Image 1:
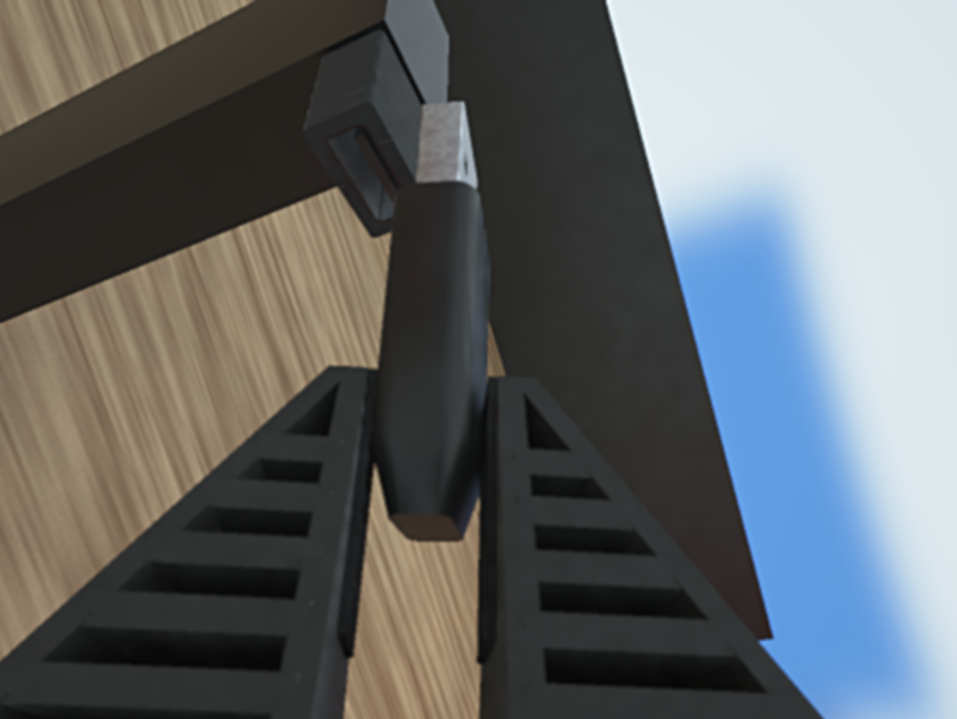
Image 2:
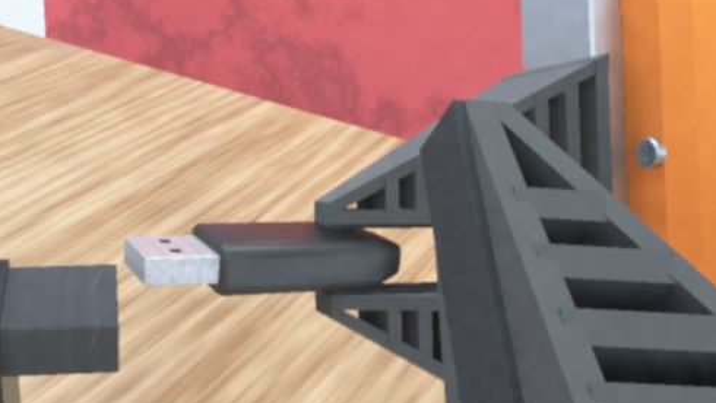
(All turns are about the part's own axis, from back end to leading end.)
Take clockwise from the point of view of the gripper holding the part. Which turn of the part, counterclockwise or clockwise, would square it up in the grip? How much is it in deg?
12° clockwise
